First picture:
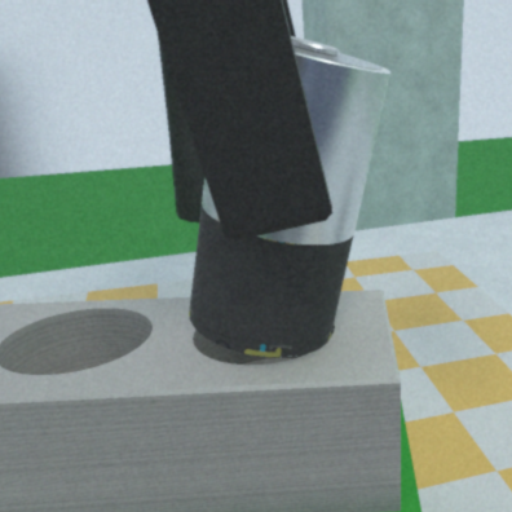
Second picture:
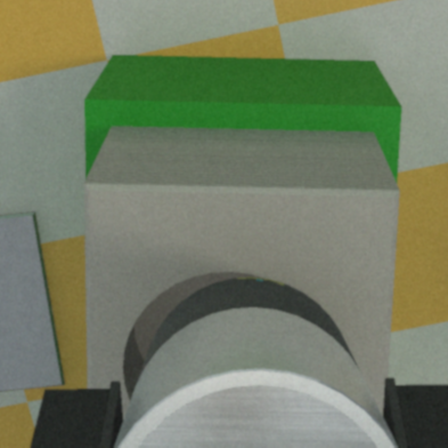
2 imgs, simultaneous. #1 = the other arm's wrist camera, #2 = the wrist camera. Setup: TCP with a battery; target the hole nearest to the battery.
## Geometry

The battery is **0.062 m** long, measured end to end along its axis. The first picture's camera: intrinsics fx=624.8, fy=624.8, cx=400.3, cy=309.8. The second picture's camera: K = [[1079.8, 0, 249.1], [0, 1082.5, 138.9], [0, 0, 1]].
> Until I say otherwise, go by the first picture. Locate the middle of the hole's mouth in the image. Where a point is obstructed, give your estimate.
(265, 329)
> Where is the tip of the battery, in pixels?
(262, 321)
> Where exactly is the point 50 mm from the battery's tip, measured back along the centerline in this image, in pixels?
(299, 106)
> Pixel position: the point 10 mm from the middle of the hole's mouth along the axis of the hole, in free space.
(261, 292)
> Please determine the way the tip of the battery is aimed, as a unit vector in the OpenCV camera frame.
[-0.24, 0.89, 0.40]
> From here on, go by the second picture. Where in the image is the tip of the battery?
(248, 381)
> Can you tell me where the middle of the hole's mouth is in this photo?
(227, 369)
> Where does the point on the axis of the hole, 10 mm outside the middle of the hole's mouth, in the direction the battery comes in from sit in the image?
(226, 400)
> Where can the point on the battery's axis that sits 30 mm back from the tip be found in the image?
(251, 439)
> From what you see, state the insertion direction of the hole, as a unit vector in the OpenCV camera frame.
[0.00, -0.26, 0.97]
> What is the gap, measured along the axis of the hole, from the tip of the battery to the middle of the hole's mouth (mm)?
4 mm
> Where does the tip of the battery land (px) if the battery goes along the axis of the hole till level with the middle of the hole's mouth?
(248, 370)
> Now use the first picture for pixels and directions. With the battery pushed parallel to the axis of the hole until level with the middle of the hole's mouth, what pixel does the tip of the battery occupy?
(263, 336)
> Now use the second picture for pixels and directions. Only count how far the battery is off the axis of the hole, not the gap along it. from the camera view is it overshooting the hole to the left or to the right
to the right
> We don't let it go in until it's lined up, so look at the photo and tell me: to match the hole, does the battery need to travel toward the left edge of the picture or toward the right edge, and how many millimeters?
Toward the left edge, 3 mm
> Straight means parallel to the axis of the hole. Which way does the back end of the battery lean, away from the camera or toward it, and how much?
Toward the camera, 14 degrees.
